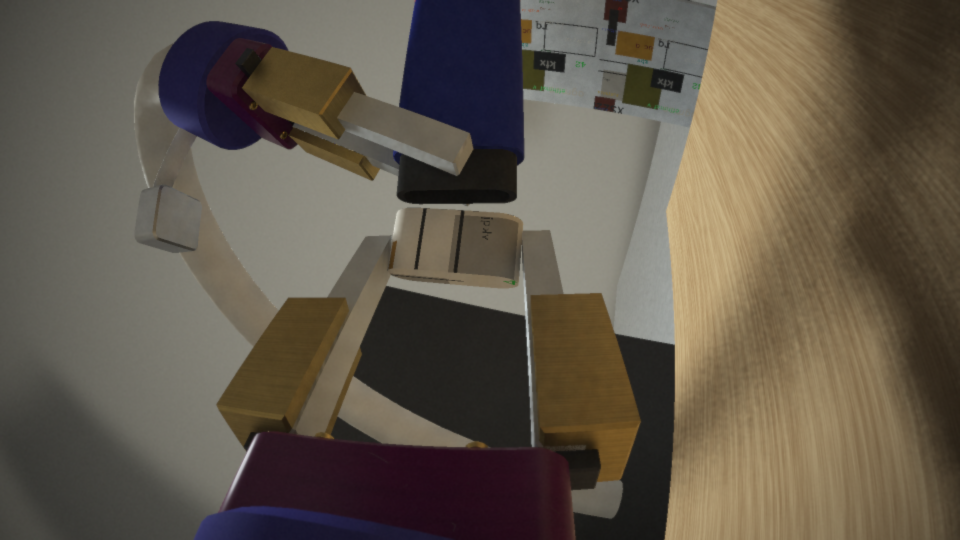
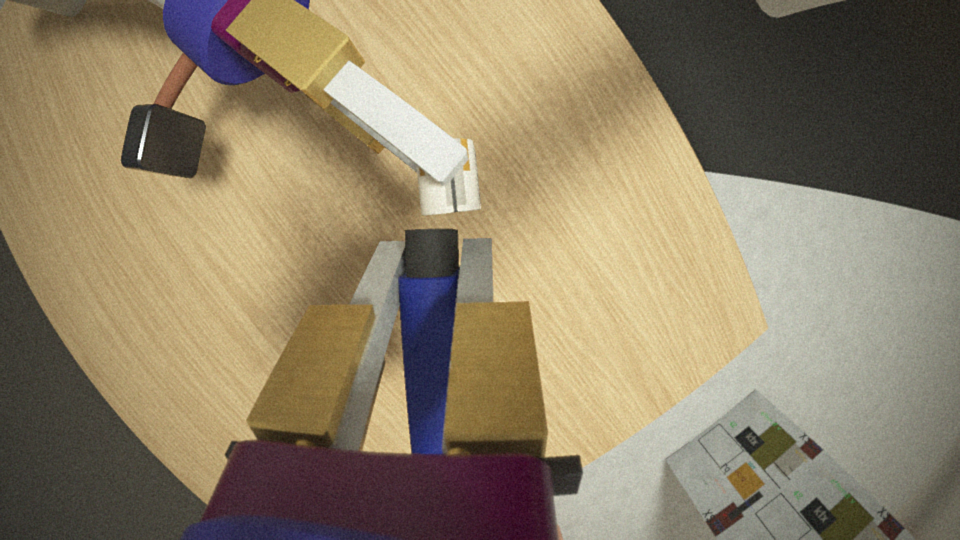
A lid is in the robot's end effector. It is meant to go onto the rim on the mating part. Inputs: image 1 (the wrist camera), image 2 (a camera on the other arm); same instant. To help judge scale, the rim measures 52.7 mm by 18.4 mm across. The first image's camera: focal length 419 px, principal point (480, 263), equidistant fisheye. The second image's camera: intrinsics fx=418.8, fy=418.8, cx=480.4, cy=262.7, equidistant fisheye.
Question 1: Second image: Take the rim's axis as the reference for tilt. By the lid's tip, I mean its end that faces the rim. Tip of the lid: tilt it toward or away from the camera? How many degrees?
Toward, 4°
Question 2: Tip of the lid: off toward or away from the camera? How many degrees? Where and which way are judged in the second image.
Away, 4°
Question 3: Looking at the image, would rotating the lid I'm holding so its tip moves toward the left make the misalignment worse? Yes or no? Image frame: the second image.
No
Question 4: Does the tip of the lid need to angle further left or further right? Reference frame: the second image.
Further left
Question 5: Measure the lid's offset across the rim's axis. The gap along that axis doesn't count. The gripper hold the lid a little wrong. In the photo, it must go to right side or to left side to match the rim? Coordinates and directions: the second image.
Left side
